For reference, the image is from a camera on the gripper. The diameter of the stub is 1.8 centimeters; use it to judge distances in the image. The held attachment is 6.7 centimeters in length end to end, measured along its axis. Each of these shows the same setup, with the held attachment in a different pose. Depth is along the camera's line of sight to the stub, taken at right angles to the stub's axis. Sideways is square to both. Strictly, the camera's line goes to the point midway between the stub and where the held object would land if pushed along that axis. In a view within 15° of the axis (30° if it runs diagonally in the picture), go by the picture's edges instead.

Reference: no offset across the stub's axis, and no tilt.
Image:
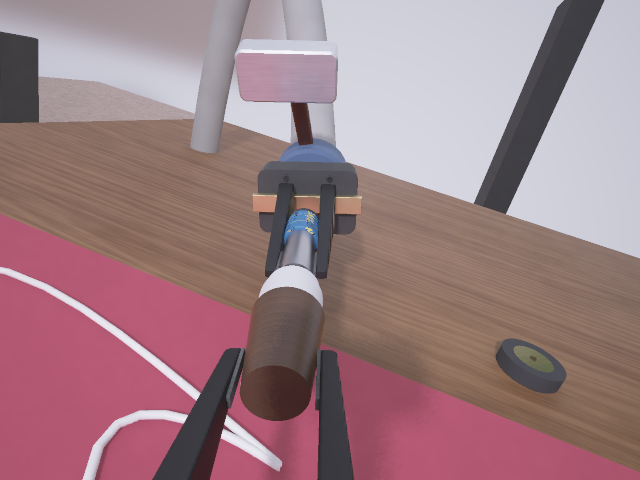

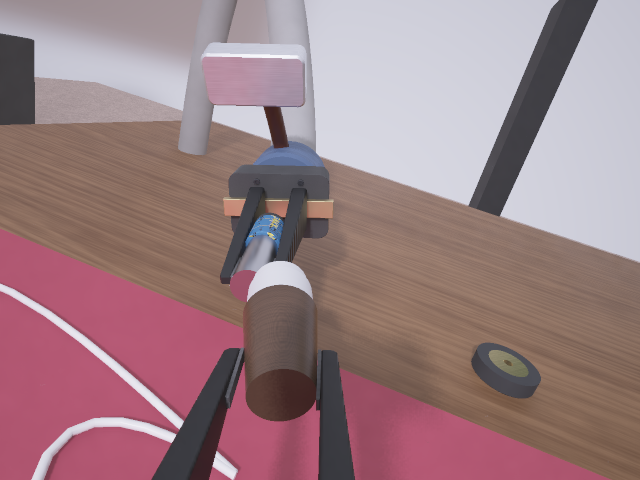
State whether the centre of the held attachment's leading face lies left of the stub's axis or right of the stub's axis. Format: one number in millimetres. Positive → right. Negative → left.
14.1
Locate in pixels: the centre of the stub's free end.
[248, 286]
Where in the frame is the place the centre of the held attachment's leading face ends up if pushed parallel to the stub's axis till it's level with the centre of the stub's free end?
[281, 277]
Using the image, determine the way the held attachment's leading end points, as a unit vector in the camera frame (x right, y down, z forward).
[-0.11, -0.43, 0.90]
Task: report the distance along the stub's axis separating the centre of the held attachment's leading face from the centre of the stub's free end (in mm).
7.3 mm

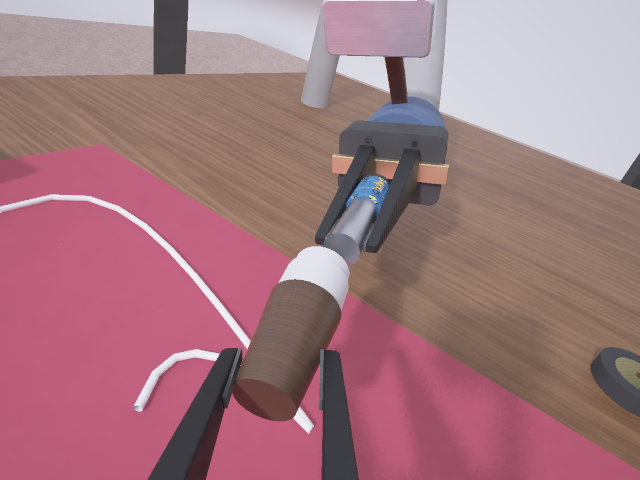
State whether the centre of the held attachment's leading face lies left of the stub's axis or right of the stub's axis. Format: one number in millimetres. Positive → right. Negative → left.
-3.2
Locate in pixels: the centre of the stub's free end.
[341, 250]
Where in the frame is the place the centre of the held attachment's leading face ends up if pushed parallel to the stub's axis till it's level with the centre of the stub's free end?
[330, 254]
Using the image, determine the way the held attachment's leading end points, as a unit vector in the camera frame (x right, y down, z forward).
[0.27, -0.58, 0.77]
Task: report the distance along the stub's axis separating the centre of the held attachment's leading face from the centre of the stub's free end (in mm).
12.9 mm

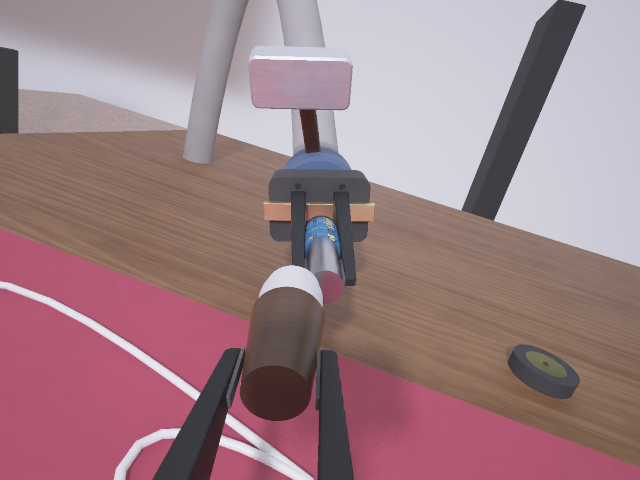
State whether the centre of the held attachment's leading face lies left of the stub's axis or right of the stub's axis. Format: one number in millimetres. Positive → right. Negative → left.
-15.1
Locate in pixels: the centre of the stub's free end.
[325, 287]
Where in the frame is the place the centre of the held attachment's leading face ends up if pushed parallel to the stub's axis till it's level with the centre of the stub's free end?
[293, 287]
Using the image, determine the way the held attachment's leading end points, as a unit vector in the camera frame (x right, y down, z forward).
[0.00, -0.38, 0.92]
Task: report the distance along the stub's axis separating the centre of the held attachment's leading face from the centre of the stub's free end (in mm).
2.6 mm

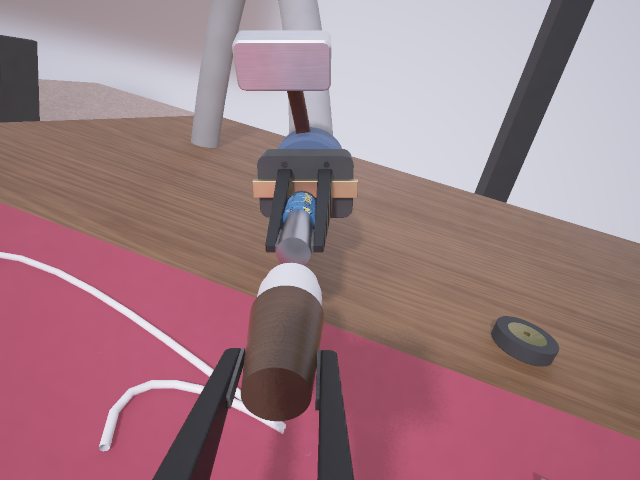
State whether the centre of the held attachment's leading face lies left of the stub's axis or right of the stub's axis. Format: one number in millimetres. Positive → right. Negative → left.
2.0
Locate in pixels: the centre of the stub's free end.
[293, 253]
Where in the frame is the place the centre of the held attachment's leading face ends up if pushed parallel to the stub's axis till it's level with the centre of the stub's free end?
[295, 261]
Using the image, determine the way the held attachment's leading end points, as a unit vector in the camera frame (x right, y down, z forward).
[-0.01, -0.41, 0.91]
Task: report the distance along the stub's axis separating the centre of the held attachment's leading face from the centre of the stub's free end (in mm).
26.7 mm

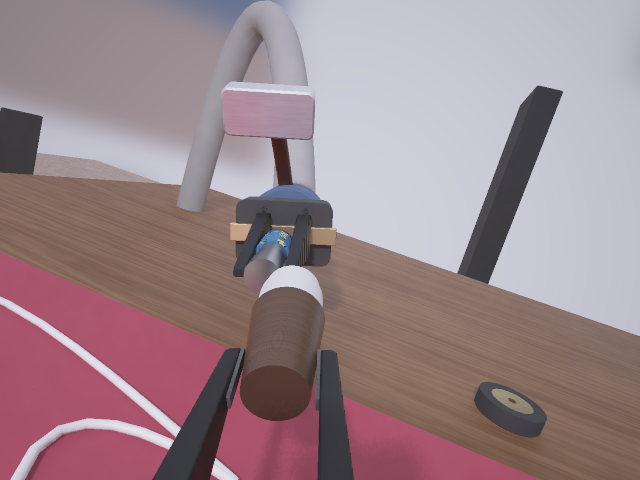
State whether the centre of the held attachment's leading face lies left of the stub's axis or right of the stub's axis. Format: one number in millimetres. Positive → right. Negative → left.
16.0
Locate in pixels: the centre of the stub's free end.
[262, 276]
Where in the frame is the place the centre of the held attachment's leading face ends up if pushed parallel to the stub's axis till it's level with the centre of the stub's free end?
[294, 282]
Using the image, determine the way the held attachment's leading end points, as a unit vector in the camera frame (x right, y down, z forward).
[0.00, -0.38, 0.92]
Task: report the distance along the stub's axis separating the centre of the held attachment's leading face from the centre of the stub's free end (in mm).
11.4 mm

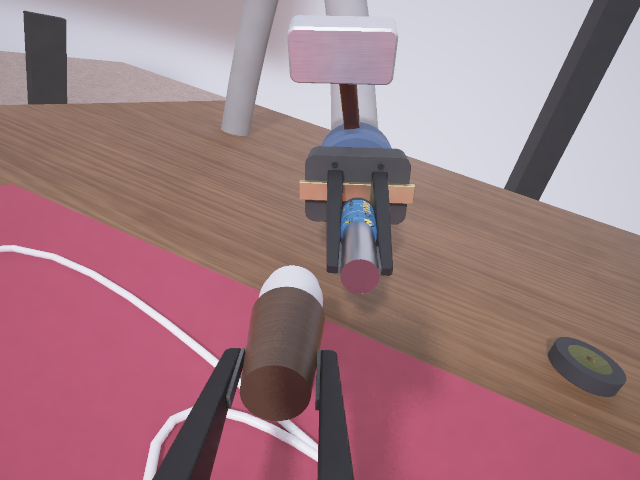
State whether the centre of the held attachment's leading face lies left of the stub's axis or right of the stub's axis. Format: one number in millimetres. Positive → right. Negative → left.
-30.2
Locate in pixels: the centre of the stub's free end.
[359, 276]
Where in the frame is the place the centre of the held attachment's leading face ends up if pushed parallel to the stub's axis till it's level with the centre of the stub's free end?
[293, 288]
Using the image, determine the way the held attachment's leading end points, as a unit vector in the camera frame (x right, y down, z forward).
[0.00, -0.38, 0.92]
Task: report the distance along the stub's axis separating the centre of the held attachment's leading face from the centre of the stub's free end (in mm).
0.9 mm

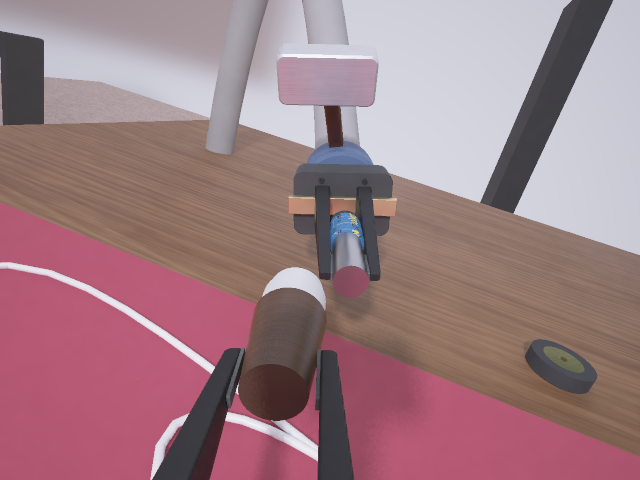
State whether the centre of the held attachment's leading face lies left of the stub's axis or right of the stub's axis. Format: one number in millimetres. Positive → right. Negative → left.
-26.2
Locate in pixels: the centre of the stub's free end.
[350, 281]
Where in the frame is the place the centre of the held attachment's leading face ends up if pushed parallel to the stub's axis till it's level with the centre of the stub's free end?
[298, 279]
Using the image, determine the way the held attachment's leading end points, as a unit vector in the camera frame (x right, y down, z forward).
[0.04, -0.36, 0.93]
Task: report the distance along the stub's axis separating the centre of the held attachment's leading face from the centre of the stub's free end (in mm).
12.5 mm
